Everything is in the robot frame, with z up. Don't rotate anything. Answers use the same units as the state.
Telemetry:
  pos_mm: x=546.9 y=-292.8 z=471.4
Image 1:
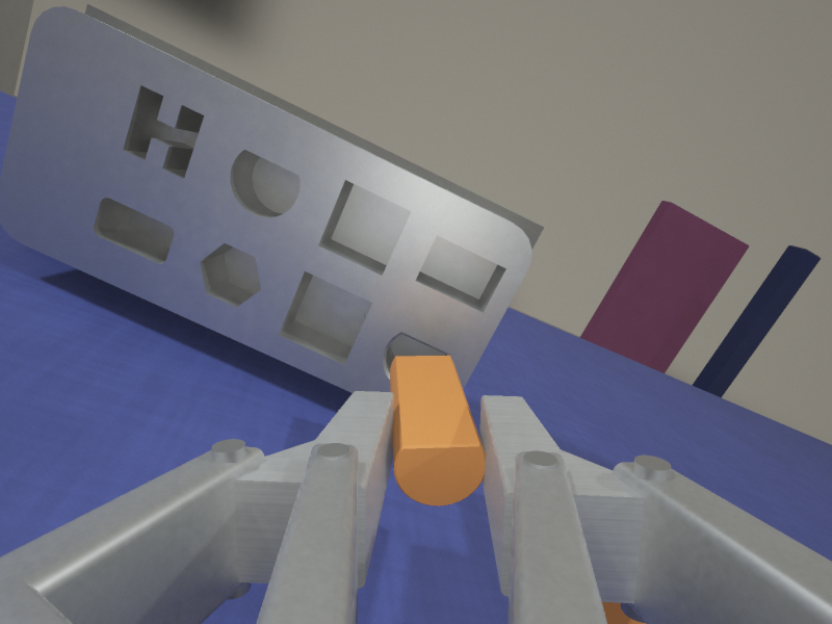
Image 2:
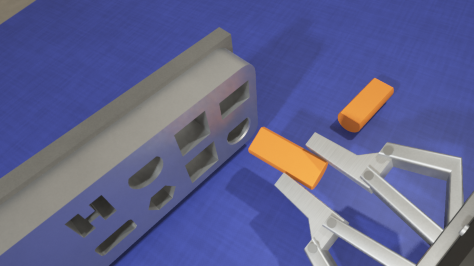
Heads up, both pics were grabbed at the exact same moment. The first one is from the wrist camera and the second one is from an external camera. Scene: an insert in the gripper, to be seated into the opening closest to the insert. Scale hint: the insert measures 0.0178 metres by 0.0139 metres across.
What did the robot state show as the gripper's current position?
x=546.9 y=-292.8 z=471.4
